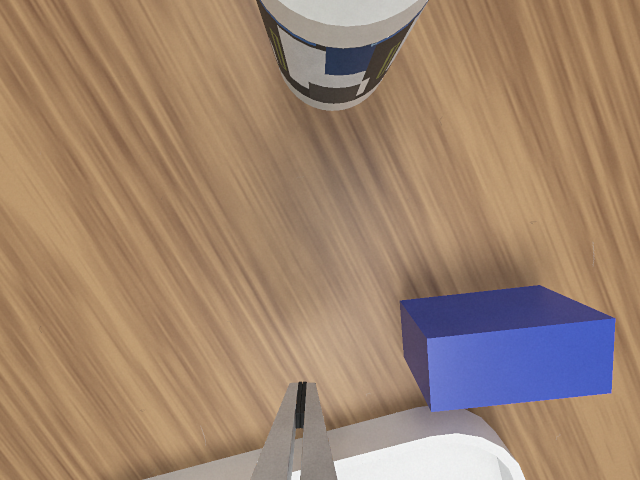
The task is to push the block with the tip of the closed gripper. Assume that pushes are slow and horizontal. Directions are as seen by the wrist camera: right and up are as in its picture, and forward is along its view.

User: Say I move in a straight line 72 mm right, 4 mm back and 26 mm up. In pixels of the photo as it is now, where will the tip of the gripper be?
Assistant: (448, 340)

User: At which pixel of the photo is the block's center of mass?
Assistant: (492, 340)

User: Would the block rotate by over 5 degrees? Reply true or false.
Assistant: true

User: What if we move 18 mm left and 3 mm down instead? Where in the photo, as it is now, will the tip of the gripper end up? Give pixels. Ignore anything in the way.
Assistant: (268, 394)

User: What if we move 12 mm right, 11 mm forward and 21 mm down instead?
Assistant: (325, 415)

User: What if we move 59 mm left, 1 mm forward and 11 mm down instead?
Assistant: (188, 408)
